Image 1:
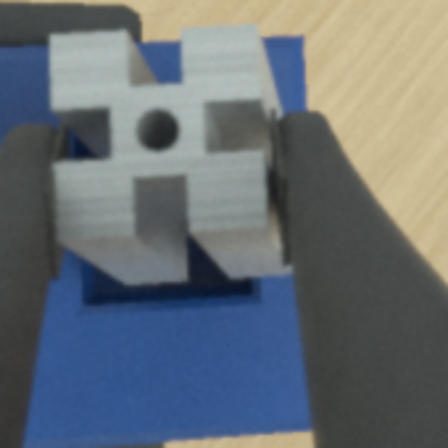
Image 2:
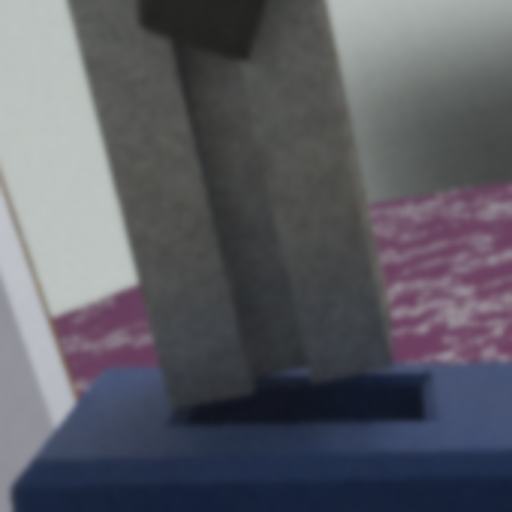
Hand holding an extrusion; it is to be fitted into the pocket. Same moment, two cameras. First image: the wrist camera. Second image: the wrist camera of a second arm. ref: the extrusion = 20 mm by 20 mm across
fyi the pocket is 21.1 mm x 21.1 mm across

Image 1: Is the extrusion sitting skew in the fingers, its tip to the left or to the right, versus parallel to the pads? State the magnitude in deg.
right, 4°
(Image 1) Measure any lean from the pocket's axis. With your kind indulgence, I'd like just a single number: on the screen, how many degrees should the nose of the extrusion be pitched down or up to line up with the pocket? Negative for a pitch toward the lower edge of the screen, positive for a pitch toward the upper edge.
+9°
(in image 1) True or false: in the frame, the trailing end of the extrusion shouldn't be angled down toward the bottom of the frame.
False
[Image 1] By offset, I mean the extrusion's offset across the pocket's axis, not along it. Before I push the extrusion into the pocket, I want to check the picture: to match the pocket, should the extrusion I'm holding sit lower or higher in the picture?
lower
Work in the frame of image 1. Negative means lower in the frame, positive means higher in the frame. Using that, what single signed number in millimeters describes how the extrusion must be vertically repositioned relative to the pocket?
-2 mm
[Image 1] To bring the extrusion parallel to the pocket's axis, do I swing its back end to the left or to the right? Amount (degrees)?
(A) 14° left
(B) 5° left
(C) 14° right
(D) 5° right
D
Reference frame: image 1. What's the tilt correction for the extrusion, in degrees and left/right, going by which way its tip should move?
5° left
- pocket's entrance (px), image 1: [163, 217]
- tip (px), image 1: [205, 198]
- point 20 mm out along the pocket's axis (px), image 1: [157, 222]
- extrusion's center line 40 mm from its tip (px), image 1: [166, 143]
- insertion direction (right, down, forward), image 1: [-0.14, 0.00, 0.99]
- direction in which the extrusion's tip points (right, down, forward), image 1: [-0.05, 0.16, 0.99]
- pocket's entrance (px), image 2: [308, 397]
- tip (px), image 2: [287, 359]
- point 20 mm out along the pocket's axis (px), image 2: [298, 175]
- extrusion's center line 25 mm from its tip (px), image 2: [225, 90]
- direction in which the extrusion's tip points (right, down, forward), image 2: [0.15, 0.92, 0.37]
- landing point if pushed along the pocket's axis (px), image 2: [288, 387]
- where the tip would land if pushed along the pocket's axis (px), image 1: [205, 198]
